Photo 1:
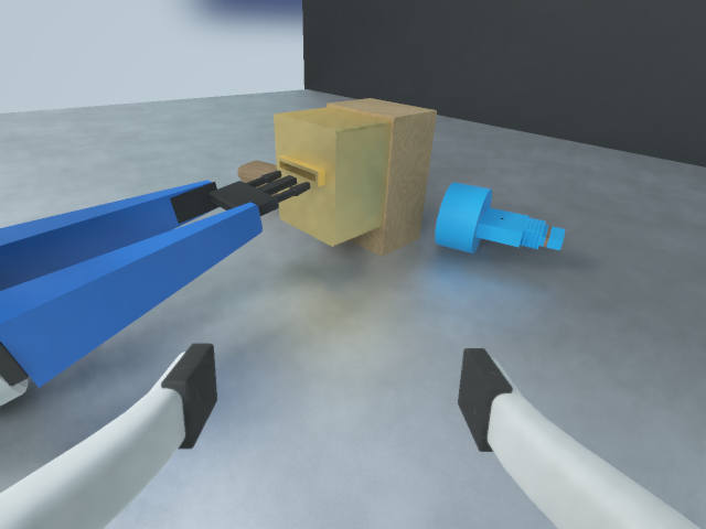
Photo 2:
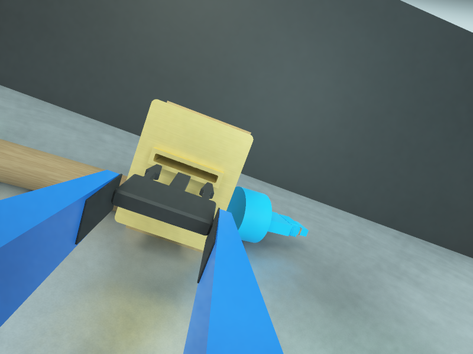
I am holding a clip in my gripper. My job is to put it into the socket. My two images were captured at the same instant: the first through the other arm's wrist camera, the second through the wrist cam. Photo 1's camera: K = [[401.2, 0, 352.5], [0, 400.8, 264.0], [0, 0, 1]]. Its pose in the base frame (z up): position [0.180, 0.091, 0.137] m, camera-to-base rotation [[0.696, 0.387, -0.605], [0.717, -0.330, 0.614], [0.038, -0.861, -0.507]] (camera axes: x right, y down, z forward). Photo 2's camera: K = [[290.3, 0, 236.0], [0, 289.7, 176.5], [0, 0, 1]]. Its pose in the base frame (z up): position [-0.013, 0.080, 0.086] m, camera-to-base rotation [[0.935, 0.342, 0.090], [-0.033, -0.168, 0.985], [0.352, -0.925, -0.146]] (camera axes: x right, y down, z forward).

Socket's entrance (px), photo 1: (296, 170)
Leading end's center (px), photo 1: (293, 179)
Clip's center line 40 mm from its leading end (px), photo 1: (240, 201)
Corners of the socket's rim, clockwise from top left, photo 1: (279, 160), (315, 174), (315, 181), (279, 167)
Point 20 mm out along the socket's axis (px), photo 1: (271, 177)
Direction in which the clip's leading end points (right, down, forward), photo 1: [0.71, -0.45, 0.55]
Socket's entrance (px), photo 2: (186, 168)
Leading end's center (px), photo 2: (183, 177)
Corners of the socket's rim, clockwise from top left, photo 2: (155, 153), (218, 175), (215, 183), (152, 160)
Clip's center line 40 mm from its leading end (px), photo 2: (167, 204)
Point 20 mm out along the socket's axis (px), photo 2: (180, 174)
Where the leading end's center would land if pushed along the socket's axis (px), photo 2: (184, 176)
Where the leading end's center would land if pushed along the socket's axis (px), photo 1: (297, 178)

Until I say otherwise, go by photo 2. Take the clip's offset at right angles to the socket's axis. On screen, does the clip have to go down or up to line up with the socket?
Up

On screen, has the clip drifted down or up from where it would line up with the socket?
Down

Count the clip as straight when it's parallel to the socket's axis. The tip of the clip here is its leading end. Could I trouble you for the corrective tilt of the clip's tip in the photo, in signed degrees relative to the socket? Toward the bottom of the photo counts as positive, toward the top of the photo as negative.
+7°

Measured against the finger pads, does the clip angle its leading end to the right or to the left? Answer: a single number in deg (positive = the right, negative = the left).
0

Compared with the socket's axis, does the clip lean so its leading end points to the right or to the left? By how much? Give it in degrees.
Right, 3°

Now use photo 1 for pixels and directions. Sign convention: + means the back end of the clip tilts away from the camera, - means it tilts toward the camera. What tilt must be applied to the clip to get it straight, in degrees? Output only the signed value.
-3

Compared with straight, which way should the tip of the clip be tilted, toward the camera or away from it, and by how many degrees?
Away from the camera, 3°
